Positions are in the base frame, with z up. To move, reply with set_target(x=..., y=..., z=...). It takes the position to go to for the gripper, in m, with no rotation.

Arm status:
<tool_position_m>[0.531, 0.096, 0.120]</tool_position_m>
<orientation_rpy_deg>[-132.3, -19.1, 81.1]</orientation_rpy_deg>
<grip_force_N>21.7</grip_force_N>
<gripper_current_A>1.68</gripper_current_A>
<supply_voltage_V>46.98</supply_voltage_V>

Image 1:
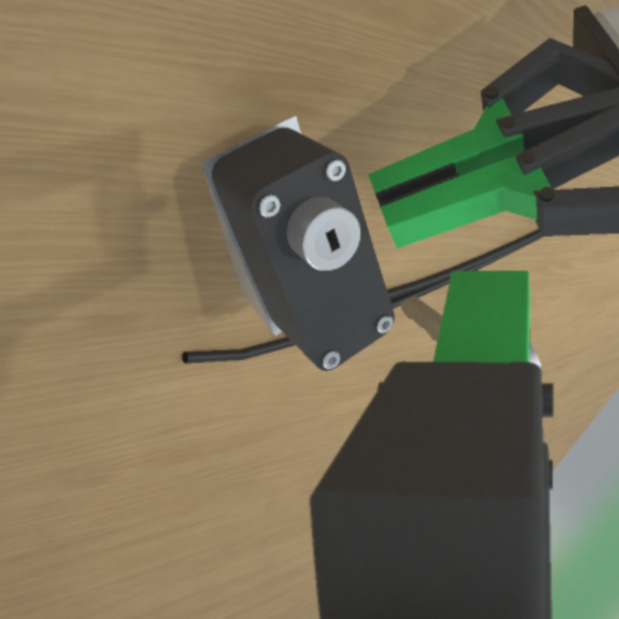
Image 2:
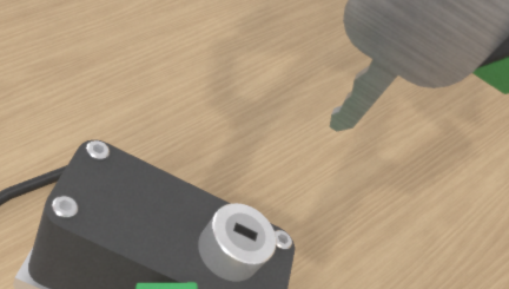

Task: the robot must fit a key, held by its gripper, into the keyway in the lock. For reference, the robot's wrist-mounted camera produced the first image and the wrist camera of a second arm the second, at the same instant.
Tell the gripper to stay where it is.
set_target(x=0.531, y=0.096, z=0.120)
